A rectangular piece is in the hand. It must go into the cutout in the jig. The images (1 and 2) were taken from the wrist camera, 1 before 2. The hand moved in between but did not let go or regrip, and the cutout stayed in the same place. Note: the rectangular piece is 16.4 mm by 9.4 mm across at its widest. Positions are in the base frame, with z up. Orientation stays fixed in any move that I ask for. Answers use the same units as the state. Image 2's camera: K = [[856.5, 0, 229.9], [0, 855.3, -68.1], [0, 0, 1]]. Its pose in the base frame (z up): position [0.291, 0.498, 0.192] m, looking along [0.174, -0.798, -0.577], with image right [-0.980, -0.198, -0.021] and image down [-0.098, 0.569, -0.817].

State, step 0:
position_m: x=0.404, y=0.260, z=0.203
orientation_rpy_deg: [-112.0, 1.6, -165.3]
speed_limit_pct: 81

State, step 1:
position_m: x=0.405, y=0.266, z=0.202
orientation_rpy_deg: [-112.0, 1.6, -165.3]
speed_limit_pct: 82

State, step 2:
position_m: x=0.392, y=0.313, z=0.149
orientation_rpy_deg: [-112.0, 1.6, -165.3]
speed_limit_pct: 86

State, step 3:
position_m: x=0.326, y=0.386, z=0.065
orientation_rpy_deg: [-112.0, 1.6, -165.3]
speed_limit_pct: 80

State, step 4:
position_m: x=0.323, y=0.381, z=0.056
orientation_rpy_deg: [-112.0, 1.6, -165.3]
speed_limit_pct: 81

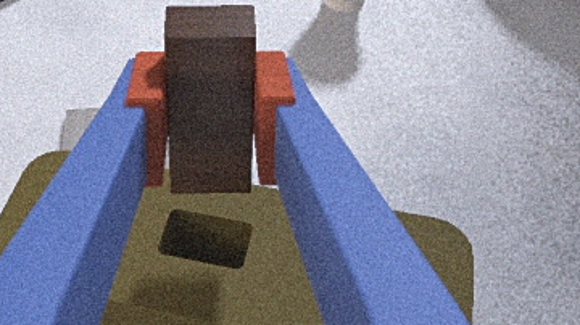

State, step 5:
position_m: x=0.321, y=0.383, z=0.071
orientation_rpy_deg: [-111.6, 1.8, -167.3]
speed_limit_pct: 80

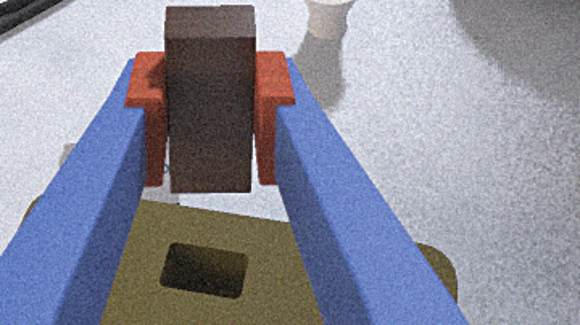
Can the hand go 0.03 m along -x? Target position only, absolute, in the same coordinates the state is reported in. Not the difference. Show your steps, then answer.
Now at x=0.321, y=0.383, z=0.071
Move by x=-0.030, y=0.000, z=0.000
x: 0.321 - 0.030 = 0.291
y: 0.383 + 0.000 = 0.383
z: 0.071 + 0.000 = 0.071
=> x=0.291, y=0.383, z=0.071

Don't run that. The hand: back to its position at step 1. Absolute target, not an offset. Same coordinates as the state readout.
x=0.405, y=0.266, z=0.202
